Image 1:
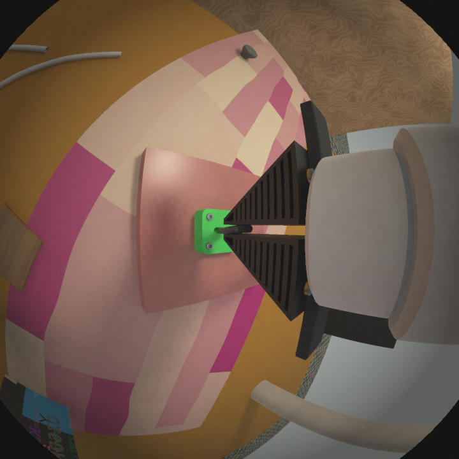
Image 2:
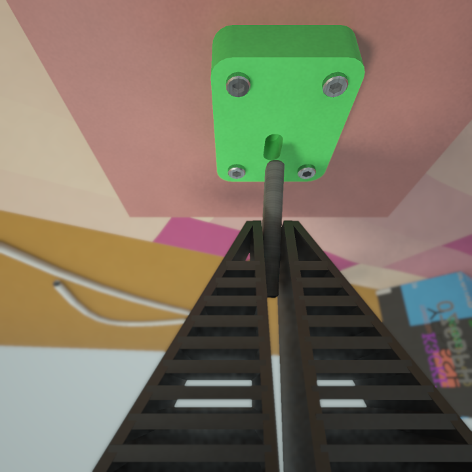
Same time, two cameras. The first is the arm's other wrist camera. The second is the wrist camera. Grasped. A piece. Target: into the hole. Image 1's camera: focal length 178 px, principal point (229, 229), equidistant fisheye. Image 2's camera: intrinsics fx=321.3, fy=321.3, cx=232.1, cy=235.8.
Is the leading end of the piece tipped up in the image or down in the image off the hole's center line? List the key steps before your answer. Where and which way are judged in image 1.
Leading end at (224, 230)
30 mm back along its center line: (243, 228)
If it were straight, that would be at (259, 232)
The difference has a component of 2.7 px up in the image
At about 1.87 px/mm, that's 2.7 / 1.87 = 1.4 mm
Its rear end leans asin(1.4 / 30) = 3° that way, so its leading end points down in the image
=> down
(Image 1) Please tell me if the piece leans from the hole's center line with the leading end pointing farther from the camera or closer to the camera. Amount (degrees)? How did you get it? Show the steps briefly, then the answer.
If it were straight, the piece would be seen about 40° from end-on
It's seen about 19° from end-on
Its rear end leans 40 - 19 = 21° closer to the camera, so its leading end points farther from the camera
=> 21° farther
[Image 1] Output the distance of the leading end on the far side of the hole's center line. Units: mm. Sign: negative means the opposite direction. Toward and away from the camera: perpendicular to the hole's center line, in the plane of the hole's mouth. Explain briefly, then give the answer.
Image 1: leading end at (224, 230), hole at (219, 230)
Image 2: leading end at (274, 165), hole at (272, 147)
Let g be the gap along the axis, d the offset away from image 1's camera, and s the offset downward in image 1
s ≈ 0.1 mm
In image 1 it looks 3.6 mm out along the axis: 0.62 g + 0.79 d = 3.6
In image 2 it looks 4.2 mm out along the axis: 0.75 g - 0.65 d + 0.13 s = 4.2
Solving: g = 5.7 mm, d = 0.1 mm
=> 0.1
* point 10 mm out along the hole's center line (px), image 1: (228, 230)
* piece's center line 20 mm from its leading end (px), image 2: (270, 246)
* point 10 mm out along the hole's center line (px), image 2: (275, 179)
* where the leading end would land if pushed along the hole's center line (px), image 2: (273, 147)
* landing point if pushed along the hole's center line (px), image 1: (219, 230)
